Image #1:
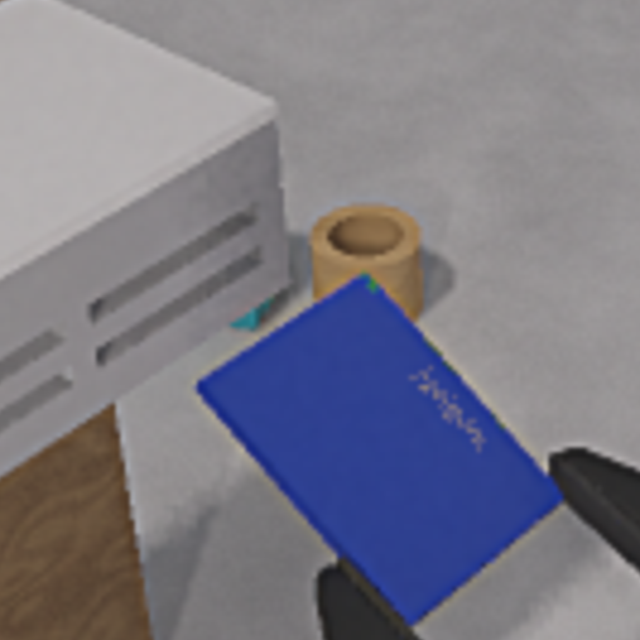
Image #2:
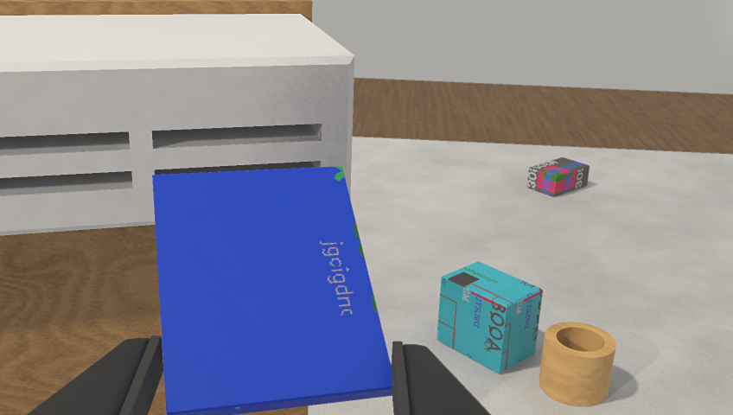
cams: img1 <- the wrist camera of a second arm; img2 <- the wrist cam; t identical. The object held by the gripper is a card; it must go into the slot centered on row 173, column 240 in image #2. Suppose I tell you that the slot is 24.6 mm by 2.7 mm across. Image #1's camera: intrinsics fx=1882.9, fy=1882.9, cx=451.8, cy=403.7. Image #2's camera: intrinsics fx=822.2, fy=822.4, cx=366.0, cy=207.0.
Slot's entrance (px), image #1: [182, 304]
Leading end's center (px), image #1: [282, 327]
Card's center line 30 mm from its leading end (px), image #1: [475, 548]
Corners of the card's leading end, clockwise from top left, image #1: [198, 379], [366, 269], [359, 279], [193, 389]
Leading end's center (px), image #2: [249, 174]
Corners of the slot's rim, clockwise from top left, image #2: [154, 169], [321, 160], [321, 177], [155, 187]
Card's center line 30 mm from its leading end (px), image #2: [282, 387]
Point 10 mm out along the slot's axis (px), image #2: [249, 197]
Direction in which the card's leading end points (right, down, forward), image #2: [-0.20, -0.78, 0.60]
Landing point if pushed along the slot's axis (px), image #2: [233, 137]
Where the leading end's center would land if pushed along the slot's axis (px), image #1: [171, 267]
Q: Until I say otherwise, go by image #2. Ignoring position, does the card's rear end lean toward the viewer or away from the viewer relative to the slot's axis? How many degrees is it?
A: Away, 28 degrees
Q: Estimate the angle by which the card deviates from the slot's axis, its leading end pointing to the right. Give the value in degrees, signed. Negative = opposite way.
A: 11
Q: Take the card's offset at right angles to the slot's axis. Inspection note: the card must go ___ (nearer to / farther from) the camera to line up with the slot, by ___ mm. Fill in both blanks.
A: Farther from, 5.5 mm
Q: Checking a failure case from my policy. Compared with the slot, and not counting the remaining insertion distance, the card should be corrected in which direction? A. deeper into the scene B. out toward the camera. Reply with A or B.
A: A
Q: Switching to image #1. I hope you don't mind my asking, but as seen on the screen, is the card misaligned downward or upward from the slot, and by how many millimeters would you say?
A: Upward, 3.0 mm
